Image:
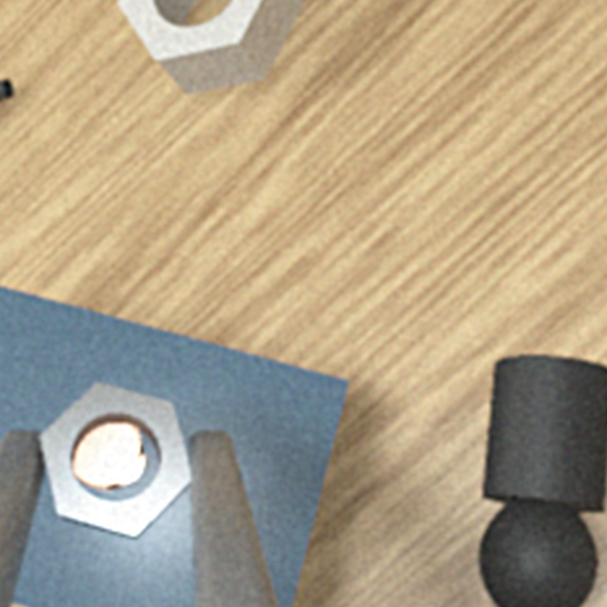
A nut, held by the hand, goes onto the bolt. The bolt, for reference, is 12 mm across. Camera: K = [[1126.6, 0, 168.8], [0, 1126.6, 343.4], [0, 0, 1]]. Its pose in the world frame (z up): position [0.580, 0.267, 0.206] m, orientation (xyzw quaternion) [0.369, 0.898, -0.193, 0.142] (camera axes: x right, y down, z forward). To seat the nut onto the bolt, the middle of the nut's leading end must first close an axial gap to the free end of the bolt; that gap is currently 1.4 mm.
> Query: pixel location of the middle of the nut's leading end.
(117, 466)
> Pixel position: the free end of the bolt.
(101, 447)
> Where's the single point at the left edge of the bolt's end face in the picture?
(63, 447)
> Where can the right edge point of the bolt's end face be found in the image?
(140, 447)
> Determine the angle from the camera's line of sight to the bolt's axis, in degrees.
4 deg
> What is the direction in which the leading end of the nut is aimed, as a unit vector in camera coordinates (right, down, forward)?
[-0.03, 0.23, 0.97]
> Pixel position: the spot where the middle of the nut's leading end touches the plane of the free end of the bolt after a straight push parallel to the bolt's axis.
(117, 466)
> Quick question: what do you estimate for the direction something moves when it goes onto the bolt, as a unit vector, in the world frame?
[0.22, -0.36, -0.91]
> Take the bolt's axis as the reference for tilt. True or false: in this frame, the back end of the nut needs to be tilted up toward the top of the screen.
False
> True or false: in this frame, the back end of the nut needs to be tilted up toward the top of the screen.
False
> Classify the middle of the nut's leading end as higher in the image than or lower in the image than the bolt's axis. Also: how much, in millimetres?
lower, 2.8 mm
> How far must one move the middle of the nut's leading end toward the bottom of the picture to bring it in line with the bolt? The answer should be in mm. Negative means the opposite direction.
-2.8
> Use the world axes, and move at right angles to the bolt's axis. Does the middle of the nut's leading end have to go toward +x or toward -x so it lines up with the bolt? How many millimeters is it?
-x, 0.3 mm
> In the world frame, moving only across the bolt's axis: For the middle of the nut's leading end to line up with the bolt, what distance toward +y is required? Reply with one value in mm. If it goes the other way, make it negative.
-3.4
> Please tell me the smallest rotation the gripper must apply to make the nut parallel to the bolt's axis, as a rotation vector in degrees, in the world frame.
[-2, 4, -2]
